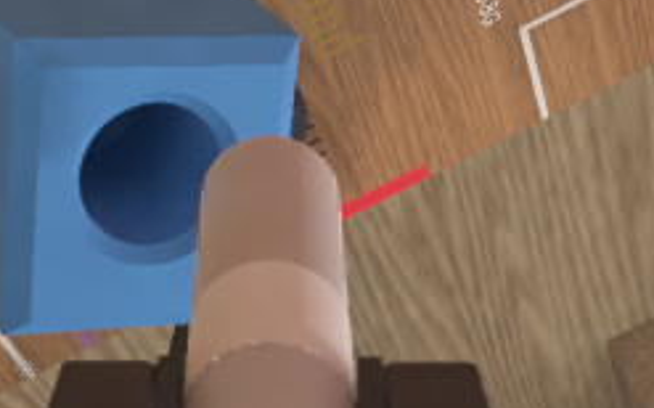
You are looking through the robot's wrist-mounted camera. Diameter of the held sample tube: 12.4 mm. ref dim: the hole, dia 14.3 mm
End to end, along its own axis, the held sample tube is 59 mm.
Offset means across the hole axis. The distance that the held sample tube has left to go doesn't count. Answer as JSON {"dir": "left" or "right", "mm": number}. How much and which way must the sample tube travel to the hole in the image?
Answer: {"dir": "left", "mm": 6.7}
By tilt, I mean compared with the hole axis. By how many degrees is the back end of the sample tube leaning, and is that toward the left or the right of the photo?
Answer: 21°, toward the left.
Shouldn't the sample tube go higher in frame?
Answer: No
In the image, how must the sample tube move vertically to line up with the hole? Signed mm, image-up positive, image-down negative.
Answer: -2.0 mm
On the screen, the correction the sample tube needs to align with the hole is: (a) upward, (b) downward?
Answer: (b) downward
